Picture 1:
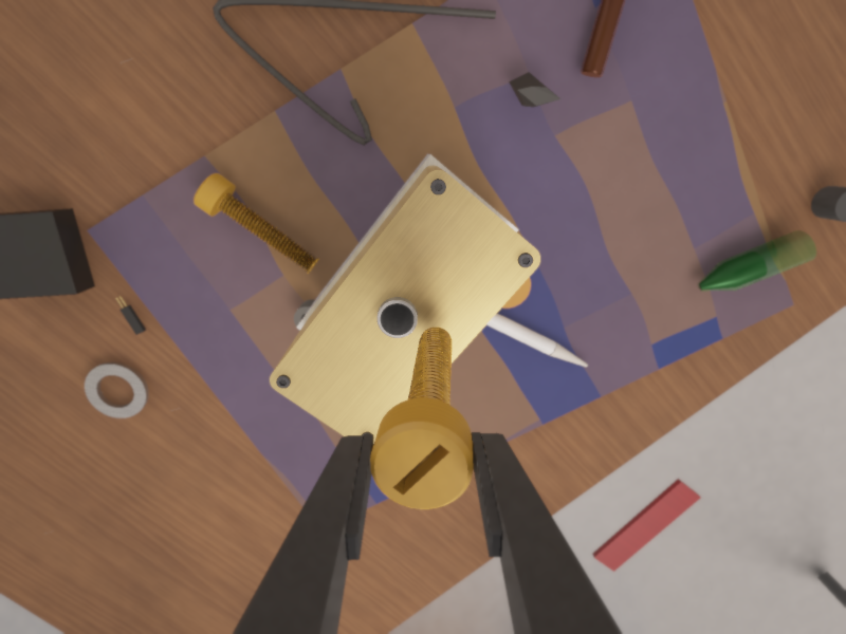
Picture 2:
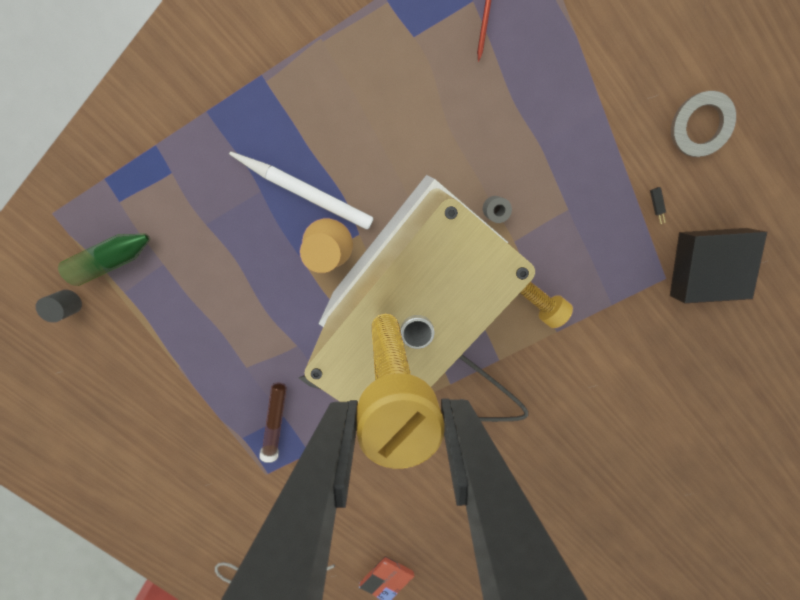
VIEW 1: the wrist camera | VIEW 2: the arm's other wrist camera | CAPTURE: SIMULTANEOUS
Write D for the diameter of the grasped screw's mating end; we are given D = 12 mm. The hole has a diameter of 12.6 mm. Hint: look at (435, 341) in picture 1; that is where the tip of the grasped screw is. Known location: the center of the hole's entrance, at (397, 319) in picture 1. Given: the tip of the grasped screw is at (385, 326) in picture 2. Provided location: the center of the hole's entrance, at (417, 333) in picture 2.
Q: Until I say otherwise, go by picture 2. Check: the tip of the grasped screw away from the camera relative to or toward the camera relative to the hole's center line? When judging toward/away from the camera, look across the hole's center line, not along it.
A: Toward

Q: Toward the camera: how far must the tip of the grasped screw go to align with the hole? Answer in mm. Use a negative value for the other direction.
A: -6.8

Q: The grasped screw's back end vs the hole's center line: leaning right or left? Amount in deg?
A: Right, 5°

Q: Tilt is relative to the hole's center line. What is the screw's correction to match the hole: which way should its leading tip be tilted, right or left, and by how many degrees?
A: Right, 5 degrees

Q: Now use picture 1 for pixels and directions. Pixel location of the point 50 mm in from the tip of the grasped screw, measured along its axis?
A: (427, 411)

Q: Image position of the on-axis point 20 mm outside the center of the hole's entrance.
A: (394, 339)

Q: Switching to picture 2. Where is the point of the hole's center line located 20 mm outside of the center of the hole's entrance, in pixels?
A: (420, 353)

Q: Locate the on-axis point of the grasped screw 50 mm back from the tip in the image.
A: (394, 385)

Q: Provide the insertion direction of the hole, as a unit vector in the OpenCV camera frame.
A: [-0.01, -0.32, 0.95]

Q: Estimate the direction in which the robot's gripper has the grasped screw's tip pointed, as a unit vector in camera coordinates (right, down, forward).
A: [-0.09, -0.31, 0.95]

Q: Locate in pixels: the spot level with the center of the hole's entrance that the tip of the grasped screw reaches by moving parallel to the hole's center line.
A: (385, 320)

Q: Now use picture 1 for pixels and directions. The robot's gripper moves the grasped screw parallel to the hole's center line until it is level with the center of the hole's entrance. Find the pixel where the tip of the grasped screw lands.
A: (435, 335)

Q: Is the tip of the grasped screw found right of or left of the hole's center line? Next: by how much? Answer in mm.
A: Right, 14.2 mm
